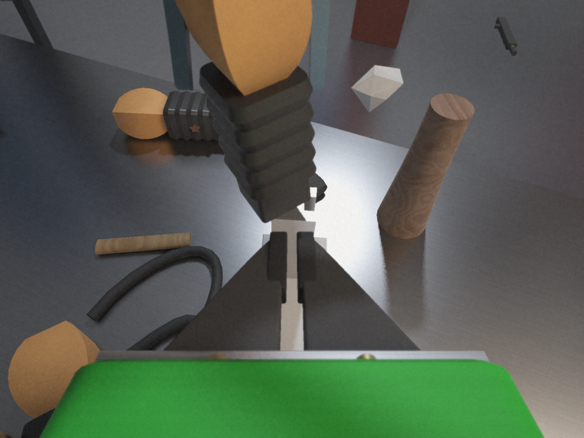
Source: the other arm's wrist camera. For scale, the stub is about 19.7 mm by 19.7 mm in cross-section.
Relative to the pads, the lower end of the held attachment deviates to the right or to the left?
Right
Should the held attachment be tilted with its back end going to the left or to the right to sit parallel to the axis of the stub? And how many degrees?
7.0 deg right
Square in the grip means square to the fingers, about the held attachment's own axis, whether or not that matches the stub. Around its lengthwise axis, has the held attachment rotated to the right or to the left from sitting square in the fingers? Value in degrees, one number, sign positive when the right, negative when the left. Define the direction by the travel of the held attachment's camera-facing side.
29.9
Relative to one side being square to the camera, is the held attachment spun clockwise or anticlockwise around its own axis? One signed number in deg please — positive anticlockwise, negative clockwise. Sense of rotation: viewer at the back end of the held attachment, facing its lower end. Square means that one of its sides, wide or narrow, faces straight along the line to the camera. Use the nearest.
21.8
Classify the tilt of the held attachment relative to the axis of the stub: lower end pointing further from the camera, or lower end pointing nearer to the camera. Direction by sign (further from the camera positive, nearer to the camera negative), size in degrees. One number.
0.0
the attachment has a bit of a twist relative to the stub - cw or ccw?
ccw
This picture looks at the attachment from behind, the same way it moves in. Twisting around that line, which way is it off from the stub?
Counterclockwise.
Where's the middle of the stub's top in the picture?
(294, 202)
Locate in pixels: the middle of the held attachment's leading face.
(274, 194)
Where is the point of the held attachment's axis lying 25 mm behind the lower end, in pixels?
(266, 151)
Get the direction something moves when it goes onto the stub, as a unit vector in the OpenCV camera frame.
[-0.04, 0.60, 0.80]
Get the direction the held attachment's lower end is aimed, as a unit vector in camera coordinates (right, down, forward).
[0.09, 0.60, 0.80]
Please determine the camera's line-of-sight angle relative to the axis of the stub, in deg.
39.5
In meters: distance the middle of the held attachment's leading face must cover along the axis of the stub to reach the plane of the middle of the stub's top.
0.006 m
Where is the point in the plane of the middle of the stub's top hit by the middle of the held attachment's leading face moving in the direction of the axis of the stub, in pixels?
(274, 202)
